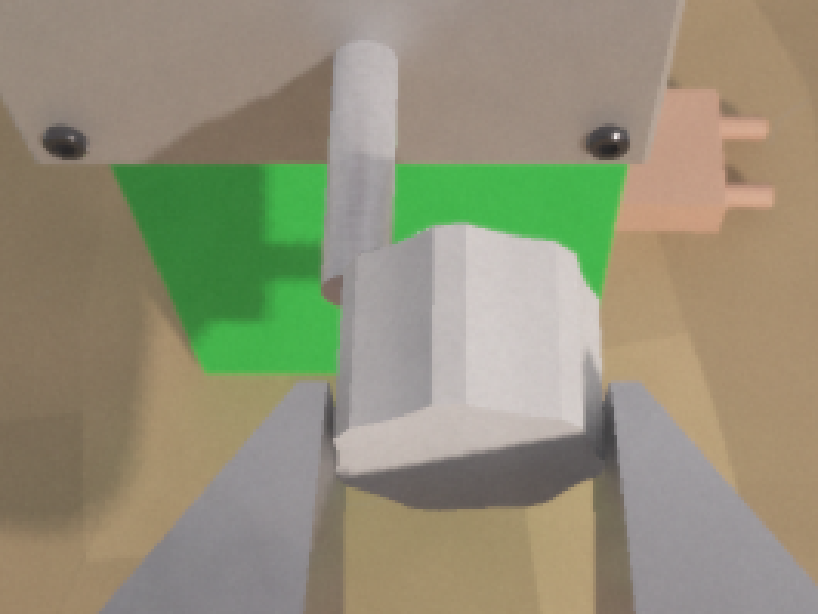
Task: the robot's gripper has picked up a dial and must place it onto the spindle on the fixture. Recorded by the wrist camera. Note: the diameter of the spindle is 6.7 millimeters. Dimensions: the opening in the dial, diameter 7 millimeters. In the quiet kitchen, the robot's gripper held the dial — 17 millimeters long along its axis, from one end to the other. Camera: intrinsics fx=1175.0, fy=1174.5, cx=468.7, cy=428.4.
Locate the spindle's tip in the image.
(355,292)

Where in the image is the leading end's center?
(466,296)

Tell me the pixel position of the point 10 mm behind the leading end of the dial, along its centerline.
(466,391)

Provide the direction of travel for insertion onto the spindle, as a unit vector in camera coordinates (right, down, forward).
[0.00, -0.91, 0.41]

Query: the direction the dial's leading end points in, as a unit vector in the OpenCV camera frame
[0.00, -0.91, 0.41]

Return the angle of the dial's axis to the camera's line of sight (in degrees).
59

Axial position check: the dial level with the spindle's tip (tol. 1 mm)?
yes

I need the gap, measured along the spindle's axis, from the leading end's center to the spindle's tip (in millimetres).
0.4

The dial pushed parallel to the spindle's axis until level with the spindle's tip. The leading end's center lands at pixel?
(466,292)

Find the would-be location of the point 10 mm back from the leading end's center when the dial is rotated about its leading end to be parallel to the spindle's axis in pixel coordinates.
(466,391)
